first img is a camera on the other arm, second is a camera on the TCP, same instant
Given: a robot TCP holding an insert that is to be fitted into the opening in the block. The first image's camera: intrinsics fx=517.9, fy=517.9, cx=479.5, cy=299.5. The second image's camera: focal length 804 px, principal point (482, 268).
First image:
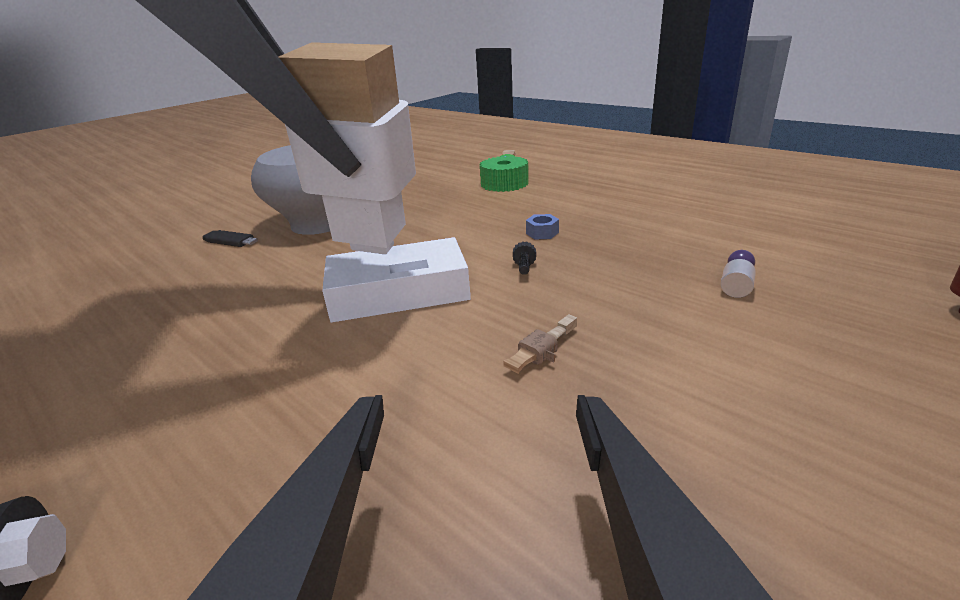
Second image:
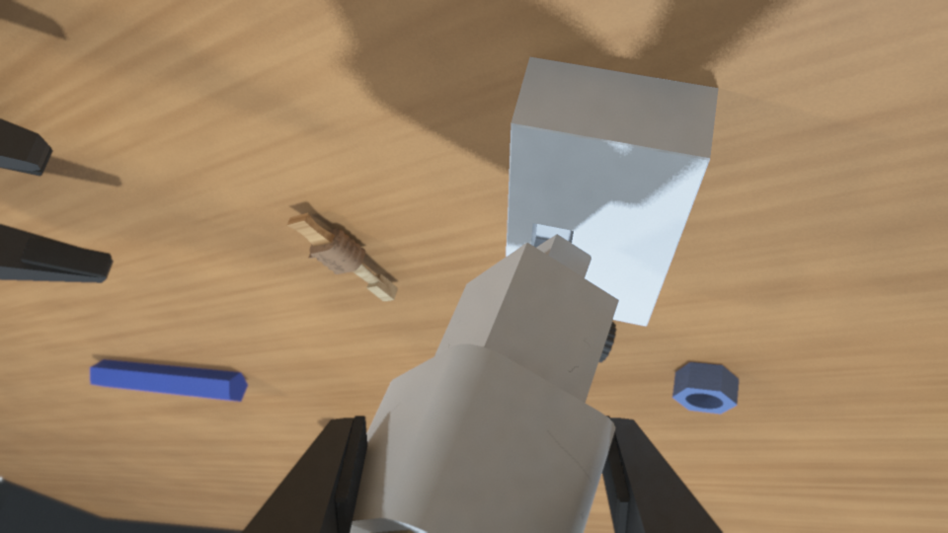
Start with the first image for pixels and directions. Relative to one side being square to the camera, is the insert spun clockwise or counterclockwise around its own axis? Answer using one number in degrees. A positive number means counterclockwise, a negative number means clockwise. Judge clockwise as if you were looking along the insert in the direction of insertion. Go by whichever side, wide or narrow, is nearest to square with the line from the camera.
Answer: -31
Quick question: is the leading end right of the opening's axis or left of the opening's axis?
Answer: Left
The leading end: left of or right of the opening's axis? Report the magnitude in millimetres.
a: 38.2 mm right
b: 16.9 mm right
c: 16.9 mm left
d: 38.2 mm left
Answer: c
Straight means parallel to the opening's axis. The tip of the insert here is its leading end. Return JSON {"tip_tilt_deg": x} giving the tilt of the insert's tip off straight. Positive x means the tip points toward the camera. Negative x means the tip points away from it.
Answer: {"tip_tilt_deg": -7}
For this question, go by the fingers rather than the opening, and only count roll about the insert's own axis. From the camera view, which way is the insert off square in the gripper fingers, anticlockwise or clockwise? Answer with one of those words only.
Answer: clockwise
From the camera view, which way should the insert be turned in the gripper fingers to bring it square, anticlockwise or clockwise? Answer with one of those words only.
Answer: anticlockwise
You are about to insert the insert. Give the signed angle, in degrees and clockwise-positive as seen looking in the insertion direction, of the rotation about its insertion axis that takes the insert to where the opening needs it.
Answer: -28°
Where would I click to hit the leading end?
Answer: (372, 247)
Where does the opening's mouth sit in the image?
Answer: (408, 266)
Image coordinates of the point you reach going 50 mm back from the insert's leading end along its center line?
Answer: (355, 155)
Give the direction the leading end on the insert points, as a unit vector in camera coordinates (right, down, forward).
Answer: [0.03, 0.79, 0.61]
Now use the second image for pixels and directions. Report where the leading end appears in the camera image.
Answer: (551, 258)
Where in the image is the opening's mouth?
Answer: (550, 249)
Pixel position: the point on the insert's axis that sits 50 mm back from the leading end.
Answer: (473, 459)
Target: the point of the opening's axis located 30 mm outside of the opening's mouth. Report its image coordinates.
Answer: (526, 354)
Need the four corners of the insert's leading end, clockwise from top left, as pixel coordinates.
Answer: (515, 261), (557, 233), (590, 255), (547, 280)
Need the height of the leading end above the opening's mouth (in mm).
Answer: 12.9 mm
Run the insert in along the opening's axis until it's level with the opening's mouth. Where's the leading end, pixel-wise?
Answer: (562, 213)
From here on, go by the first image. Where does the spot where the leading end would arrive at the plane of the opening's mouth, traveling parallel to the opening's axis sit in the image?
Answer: (377, 269)
